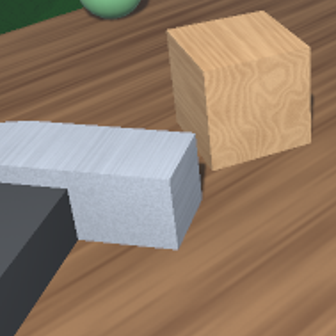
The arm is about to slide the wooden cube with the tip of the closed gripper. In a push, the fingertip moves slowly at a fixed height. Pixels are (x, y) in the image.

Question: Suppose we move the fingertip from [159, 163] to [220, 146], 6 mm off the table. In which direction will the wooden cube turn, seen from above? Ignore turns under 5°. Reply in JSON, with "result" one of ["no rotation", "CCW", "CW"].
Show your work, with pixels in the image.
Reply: In the image, it goes mostly right.
The center of mass is at [239, 86]. Projected to the push's height, it's at [241, 120].
The push's line passes below the center of mass.
Pushing right, below the center of mass, turns it counterclockwise.
Answer: {"result": "CCW"}
